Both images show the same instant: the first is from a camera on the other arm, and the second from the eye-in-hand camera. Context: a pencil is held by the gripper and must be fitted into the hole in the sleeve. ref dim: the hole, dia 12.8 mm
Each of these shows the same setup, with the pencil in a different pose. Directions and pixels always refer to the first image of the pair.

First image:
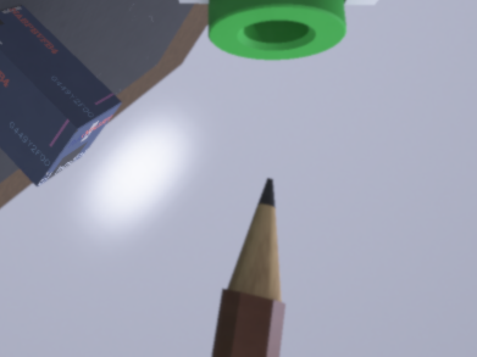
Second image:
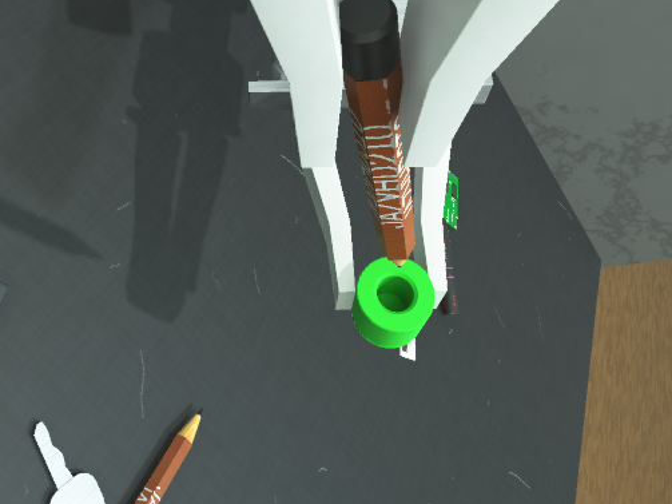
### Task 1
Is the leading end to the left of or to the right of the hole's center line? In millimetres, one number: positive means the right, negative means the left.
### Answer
-2.2

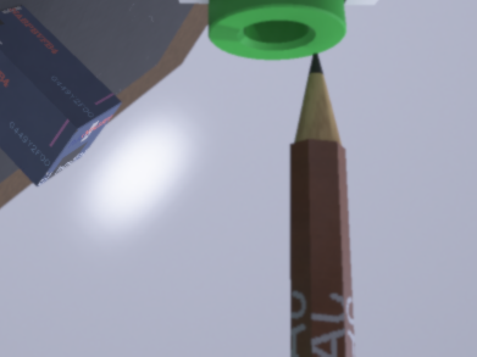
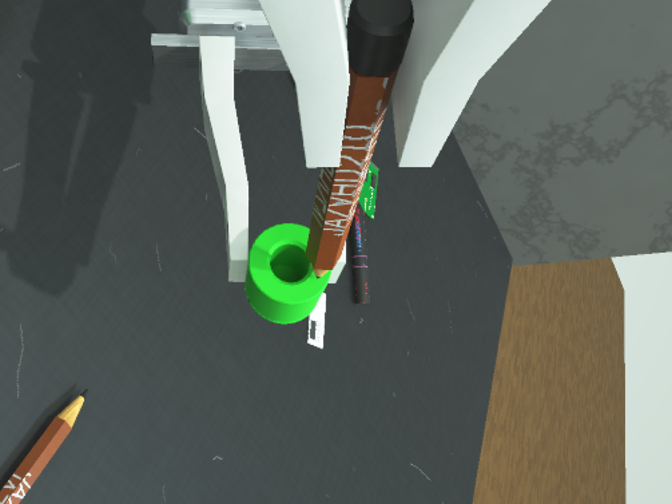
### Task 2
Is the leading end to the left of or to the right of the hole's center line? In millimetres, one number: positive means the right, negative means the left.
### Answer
7.4
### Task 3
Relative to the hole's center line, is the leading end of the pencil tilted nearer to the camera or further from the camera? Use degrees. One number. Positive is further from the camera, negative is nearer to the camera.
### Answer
2.2
